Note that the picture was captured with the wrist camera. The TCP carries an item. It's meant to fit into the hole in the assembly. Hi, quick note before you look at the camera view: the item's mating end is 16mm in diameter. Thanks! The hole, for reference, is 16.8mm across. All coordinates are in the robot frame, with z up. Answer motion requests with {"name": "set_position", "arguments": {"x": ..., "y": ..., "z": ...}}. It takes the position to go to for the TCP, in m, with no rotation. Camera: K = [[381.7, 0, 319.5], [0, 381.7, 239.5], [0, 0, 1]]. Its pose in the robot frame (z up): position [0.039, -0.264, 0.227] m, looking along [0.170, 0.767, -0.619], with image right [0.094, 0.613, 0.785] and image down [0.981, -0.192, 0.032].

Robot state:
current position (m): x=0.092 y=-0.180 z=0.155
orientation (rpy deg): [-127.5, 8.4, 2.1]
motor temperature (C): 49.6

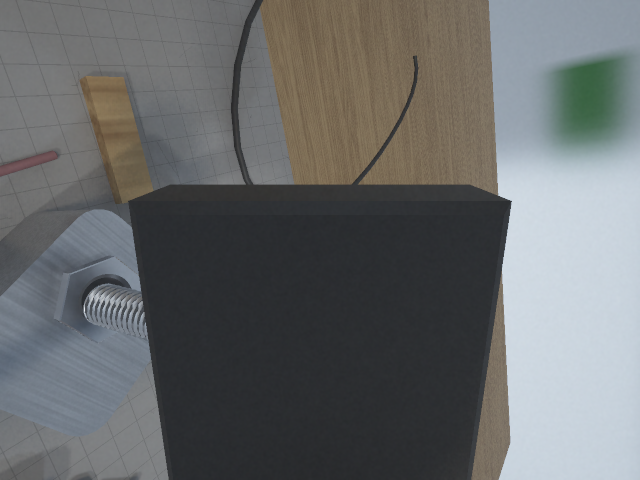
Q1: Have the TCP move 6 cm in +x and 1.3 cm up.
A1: {"name": "set_position", "arguments": {"x": 0.152, "y": -0.180, "z": 0.168}}
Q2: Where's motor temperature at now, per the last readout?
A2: 49.6 C
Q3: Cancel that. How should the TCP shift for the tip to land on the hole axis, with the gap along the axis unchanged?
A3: {"name": "set_position", "arguments": {"x": 0.092, "y": -0.177, "z": 0.155}}
